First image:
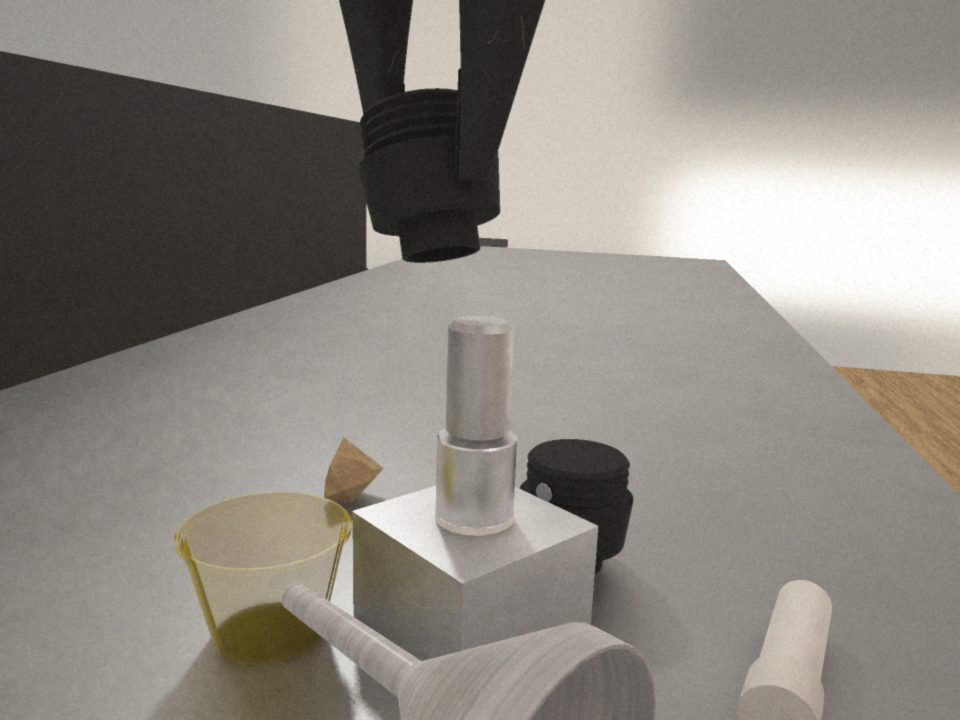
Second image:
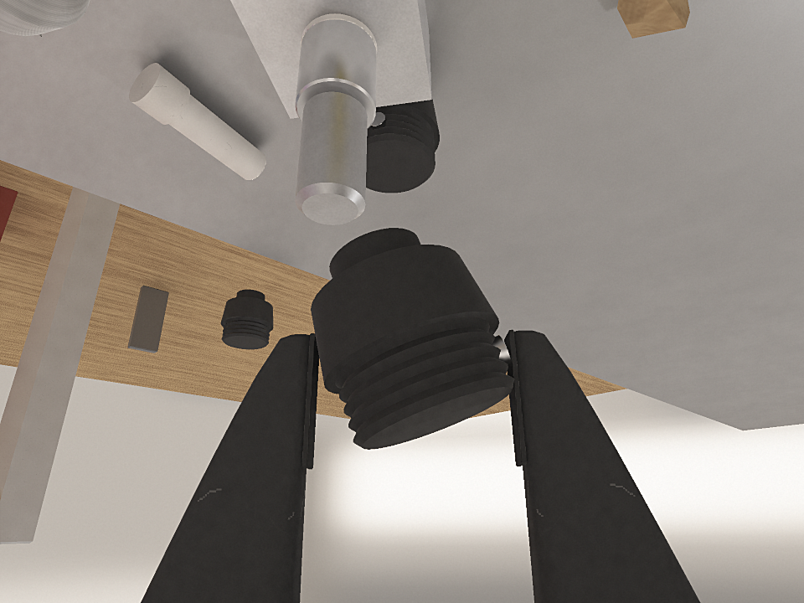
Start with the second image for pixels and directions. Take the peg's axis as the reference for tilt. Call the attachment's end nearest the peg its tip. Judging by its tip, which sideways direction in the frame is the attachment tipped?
Left

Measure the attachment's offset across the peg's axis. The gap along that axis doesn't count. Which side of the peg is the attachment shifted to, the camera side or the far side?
The camera side, 8 mm.

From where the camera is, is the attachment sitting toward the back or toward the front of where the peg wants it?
front

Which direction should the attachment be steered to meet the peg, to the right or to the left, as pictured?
It should be steered to the left.

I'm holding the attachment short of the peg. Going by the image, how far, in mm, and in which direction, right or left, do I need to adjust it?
12 mm, left

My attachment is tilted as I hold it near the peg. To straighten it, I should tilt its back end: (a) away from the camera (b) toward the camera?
a

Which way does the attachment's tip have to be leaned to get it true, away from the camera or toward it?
Toward

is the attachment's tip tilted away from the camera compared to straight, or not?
yes
